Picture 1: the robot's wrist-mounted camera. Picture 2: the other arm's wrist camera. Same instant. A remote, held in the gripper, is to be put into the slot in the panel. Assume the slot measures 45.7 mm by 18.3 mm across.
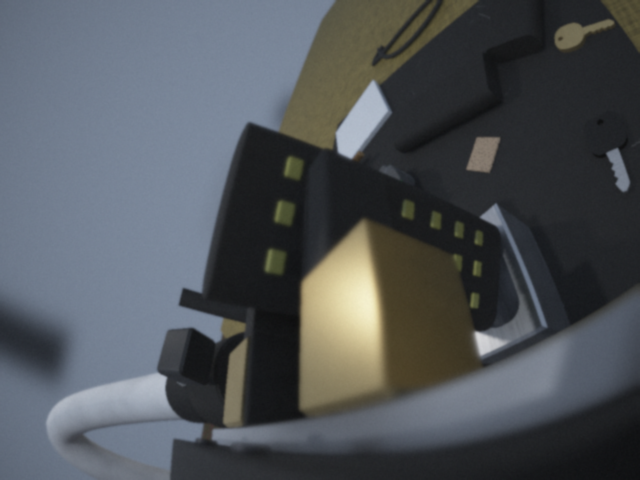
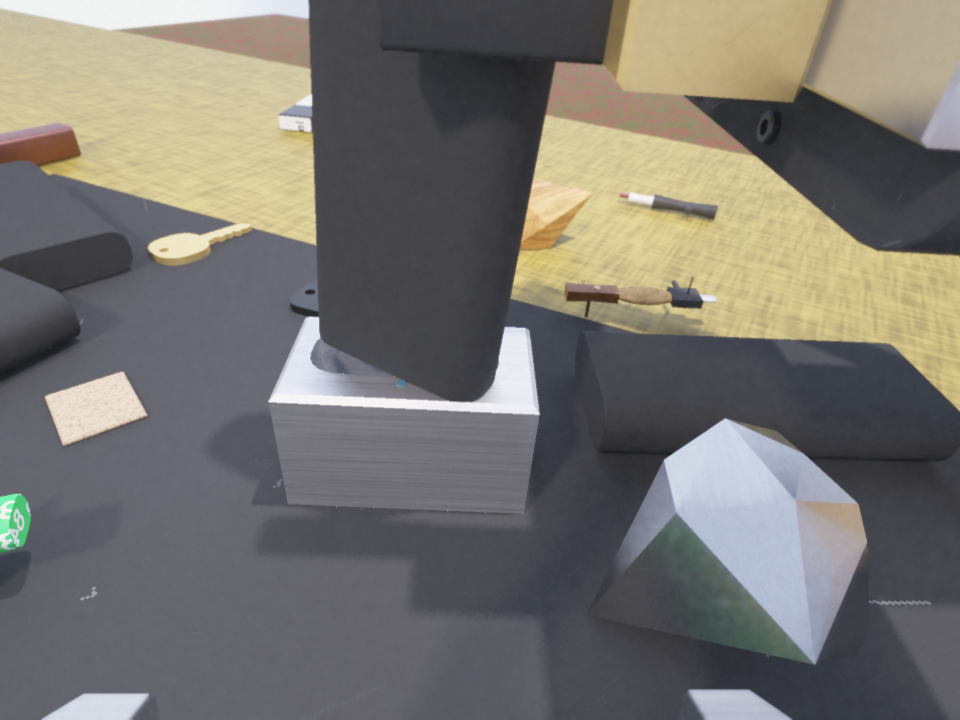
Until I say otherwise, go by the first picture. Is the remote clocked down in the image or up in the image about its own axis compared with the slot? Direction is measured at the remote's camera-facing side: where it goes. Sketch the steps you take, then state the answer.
Across its tip, its midline runs from x=476, y=331 to x=484, y=224
Matched to the slot, that would run from x=499, y=326 to x=465, y=233
So it's rolled about 28° down in the image
=> down
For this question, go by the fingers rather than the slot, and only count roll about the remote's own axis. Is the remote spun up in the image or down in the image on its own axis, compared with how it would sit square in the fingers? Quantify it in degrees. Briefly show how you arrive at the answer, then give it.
Across its tip, its midline runs from x=476, y=331 to x=484, y=224
Square in the fingers, that would run from x=499, y=326 to x=465, y=233
So it's rolled about 28° down in the image
=> 28 degrees down
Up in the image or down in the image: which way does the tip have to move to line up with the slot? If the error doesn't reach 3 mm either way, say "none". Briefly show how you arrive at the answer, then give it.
Tip at x=482, y=276, slot at x=488, y=274
Gap along the axis ≈ 1.8 mm
Pushed straight in, it lands at x=484, y=277
Its miss has a component of 4.8 px down in the image
Scale that way ≈ 2.42 px/mm
Offset = 4.8 / 2.42 = 2.0 mm
=> none
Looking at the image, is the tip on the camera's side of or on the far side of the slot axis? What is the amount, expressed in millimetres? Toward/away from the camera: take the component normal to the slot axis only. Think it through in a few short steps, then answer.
The first picture: tip at x=482, y=276, slot at x=488, y=274
The second picture: tip at x=405, y=353, slot at x=406, y=353
Let g be the gap along the axis, d the offset away from the first picture's camera, and s the offset downward in the first picture
s ≈ 2.0 mm
In the first picture it looks 2.3 mm out along the axis: 0.59 g + 0.81 d - 0.01 s = 2.3
In the second picture it looks 0.0 mm out along the axis: 0.81 g - 0.34 d - 0.47 s = 0.0
Solving: g = 1.8 mm, d = 1.5 mm
=> 1.5 mm to the far side
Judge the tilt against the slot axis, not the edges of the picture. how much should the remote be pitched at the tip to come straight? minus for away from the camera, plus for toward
+2°
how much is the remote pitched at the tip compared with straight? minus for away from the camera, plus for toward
-2°
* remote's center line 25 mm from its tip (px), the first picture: x=444, y=266
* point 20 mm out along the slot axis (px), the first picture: x=460, y=262
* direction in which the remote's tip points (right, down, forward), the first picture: [0.88, 0.24, 0.42]
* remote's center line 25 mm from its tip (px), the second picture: x=412, y=261
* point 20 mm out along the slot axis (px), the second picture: x=405, y=281
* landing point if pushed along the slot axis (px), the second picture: x=405, y=359
